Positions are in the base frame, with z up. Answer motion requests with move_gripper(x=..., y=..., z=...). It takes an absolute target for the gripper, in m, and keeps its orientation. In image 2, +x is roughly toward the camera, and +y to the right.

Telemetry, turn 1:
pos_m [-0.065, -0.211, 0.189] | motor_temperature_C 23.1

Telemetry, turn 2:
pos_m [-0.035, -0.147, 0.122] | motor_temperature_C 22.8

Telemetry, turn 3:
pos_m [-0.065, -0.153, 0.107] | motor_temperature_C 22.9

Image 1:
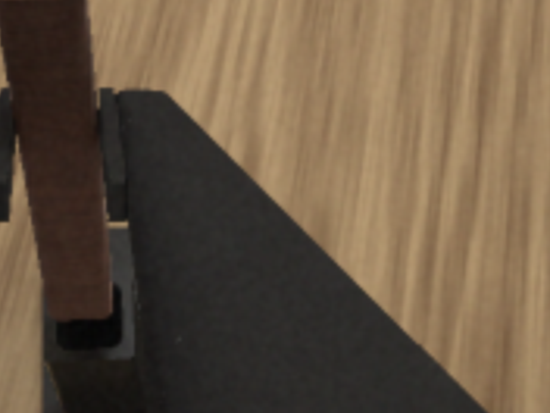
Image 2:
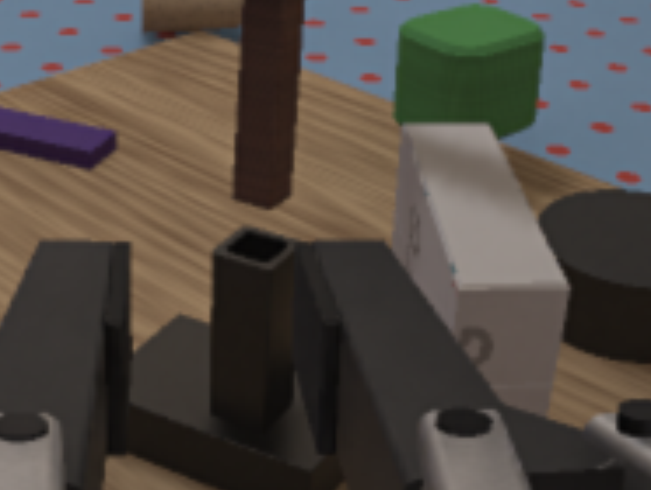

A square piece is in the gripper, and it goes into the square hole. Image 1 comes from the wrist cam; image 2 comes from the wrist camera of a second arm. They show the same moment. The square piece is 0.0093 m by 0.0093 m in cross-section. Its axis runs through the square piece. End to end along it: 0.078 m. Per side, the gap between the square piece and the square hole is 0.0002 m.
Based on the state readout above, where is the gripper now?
[-0.065, -0.153, 0.107]
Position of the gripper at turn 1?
[-0.065, -0.211, 0.189]
